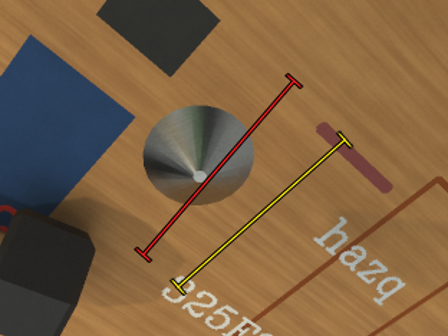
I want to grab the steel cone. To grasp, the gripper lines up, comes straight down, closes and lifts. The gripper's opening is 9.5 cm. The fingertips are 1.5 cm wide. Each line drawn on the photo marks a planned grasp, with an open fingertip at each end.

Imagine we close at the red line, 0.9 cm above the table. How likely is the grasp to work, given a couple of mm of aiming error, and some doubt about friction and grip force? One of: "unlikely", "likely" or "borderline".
unlikely
